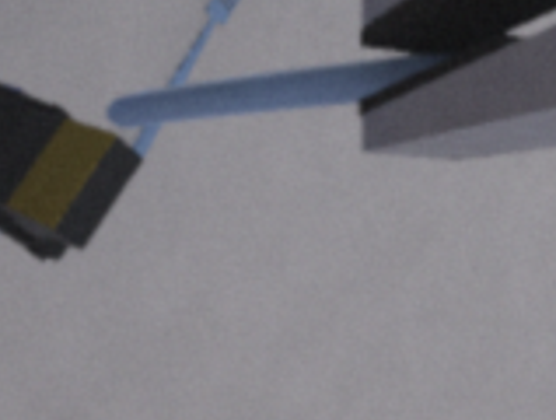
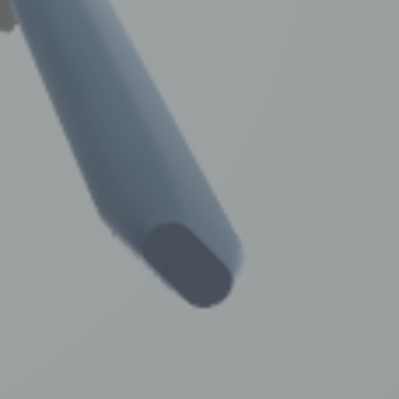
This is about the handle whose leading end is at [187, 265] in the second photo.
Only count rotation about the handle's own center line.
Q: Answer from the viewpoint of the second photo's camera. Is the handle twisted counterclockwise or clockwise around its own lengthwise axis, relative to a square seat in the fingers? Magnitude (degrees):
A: clockwise, 20 degrees
